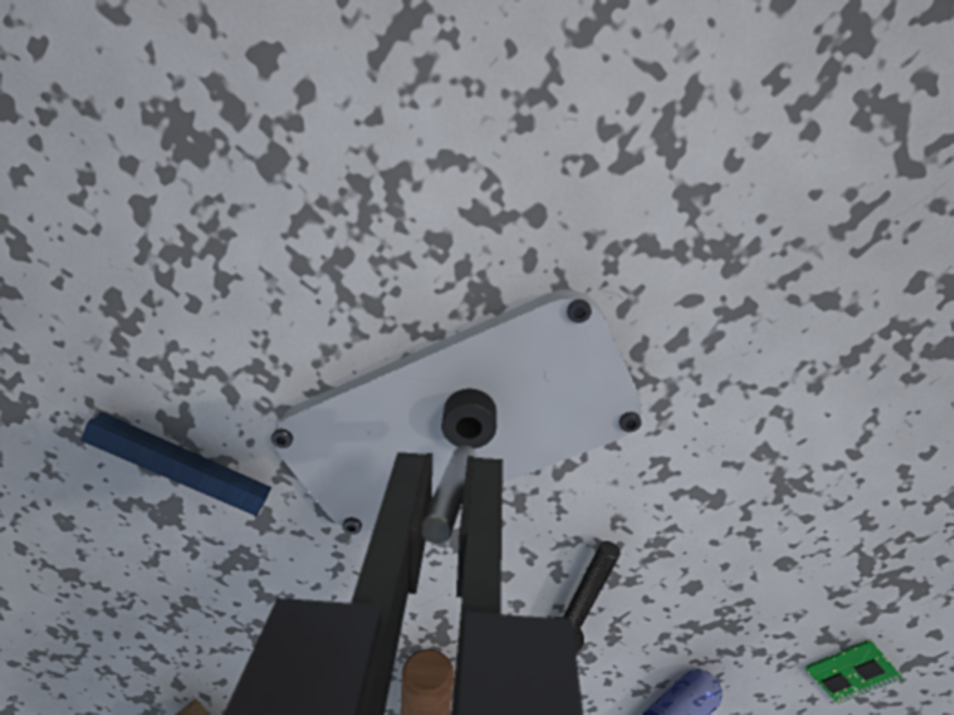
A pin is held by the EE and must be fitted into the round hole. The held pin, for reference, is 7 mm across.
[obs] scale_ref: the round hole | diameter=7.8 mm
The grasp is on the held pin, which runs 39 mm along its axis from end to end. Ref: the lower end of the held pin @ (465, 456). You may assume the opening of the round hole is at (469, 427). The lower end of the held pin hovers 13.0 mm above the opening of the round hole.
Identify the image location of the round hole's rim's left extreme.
(455, 426)

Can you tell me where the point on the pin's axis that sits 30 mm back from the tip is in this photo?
(443, 510)

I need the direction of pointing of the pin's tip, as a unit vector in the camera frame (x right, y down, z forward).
[0.15, -0.25, 0.96]

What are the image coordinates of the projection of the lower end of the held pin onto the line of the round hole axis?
(467, 455)

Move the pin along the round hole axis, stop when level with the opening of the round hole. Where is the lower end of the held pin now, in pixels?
(467, 429)

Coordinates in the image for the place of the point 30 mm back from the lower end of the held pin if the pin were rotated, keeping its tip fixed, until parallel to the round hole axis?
(459, 538)

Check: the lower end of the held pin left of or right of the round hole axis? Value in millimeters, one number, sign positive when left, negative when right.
0.5

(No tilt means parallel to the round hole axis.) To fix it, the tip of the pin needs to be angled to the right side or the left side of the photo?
It needs to be angled to the left side.

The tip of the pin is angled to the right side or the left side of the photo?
It is angled to the right side.

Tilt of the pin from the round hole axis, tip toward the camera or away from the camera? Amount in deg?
Away, 13.8°

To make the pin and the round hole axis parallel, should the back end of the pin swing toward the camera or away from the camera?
Away
